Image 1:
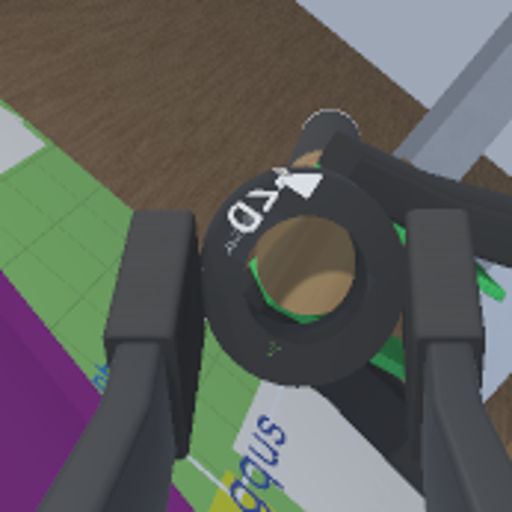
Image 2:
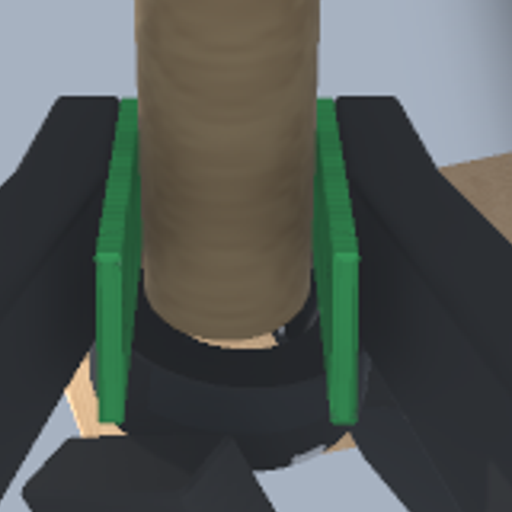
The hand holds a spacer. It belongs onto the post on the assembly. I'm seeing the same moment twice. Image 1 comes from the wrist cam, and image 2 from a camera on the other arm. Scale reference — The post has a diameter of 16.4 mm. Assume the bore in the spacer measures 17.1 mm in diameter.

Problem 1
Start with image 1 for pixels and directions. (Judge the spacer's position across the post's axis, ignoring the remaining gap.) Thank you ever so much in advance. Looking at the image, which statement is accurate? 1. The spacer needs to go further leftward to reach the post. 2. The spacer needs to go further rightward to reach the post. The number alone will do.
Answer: 2
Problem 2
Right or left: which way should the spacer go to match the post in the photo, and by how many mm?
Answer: Right, 1.8 mm
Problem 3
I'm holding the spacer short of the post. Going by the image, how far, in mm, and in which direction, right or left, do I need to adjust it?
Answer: 1.8 mm, right
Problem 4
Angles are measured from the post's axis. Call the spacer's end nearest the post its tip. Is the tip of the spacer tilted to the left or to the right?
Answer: The tip is tilted to the left.
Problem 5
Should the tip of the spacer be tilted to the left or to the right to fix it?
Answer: The tip should be tilted to the right.
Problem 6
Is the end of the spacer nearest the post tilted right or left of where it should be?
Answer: left
